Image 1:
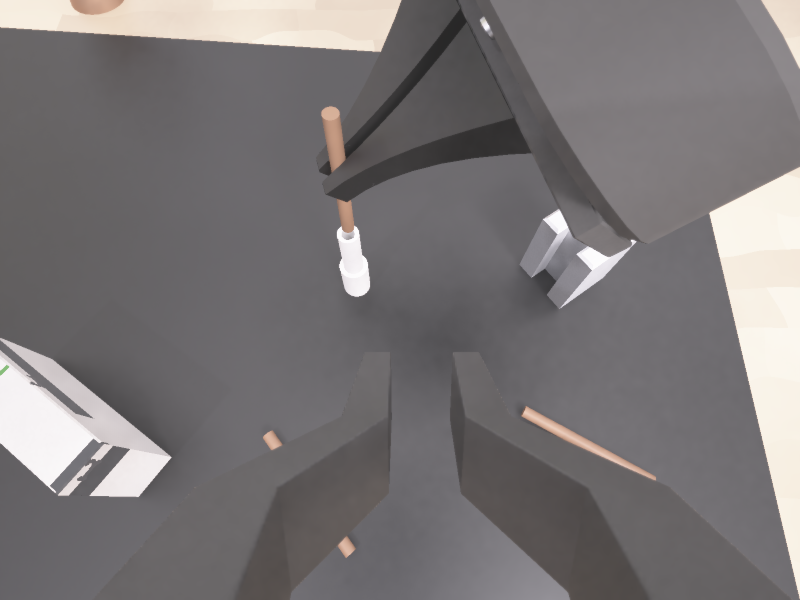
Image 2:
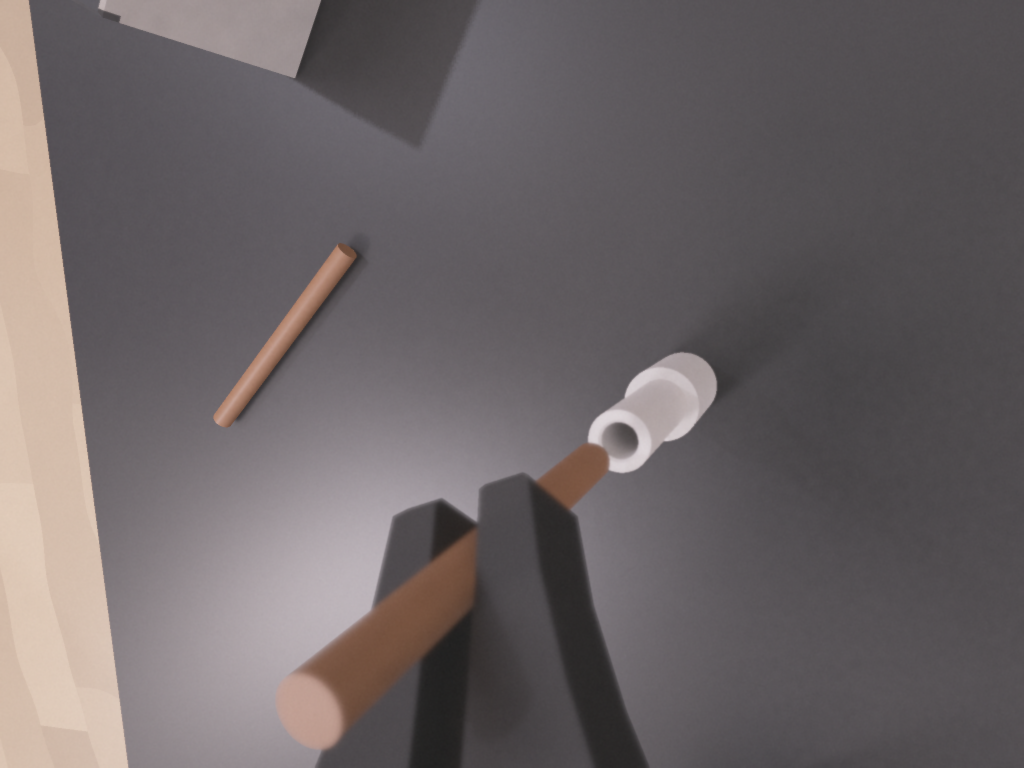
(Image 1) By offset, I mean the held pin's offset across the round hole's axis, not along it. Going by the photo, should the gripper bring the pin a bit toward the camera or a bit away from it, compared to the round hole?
A bit away from the camera, 2 mm.
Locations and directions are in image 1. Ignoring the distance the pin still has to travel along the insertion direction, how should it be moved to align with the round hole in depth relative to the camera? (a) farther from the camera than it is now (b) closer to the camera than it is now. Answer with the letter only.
a
